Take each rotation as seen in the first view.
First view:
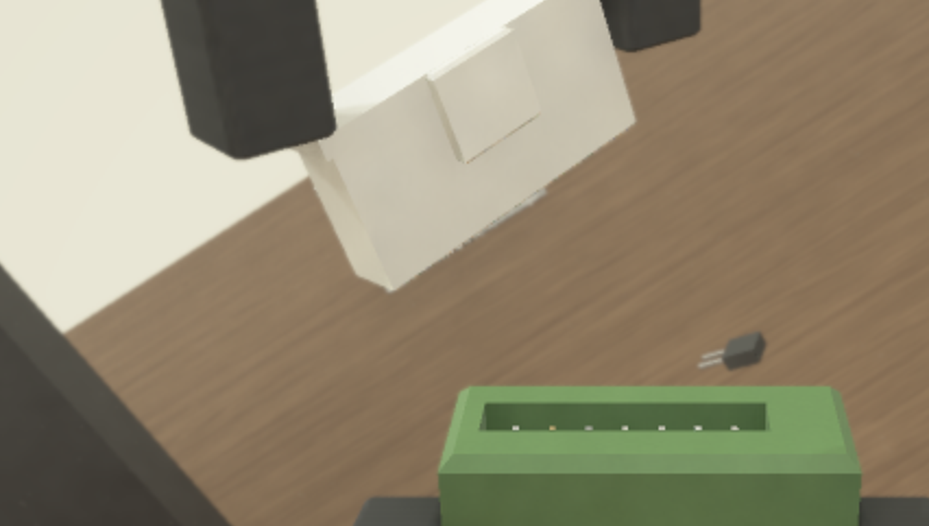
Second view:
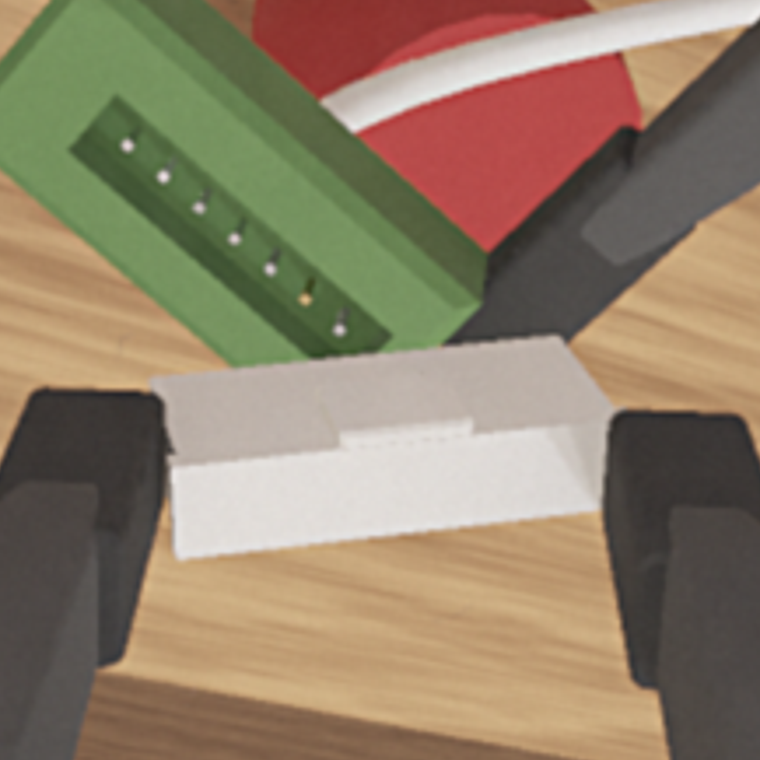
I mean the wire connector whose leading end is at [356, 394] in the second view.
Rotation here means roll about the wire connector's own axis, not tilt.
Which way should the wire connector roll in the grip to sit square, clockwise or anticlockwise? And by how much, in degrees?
2° clockwise
